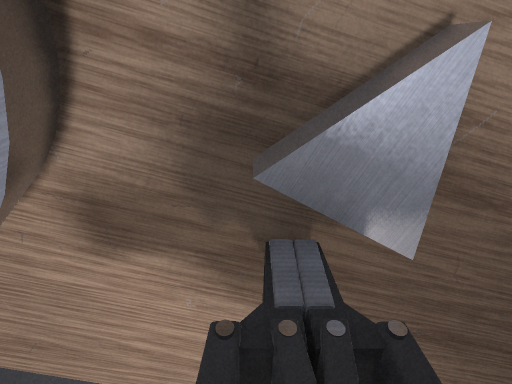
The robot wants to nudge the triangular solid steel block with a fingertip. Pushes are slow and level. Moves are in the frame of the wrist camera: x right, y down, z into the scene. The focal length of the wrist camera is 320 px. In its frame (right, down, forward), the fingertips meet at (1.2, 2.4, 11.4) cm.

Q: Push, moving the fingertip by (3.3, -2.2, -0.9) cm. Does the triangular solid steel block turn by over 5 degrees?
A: Yes.

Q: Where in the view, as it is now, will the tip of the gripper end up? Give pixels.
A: (395, 196)

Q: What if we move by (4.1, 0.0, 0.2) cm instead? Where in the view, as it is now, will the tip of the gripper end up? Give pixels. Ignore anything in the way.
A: (401, 257)

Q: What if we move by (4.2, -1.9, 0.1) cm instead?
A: (407, 203)

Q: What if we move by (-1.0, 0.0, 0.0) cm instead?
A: (262, 258)
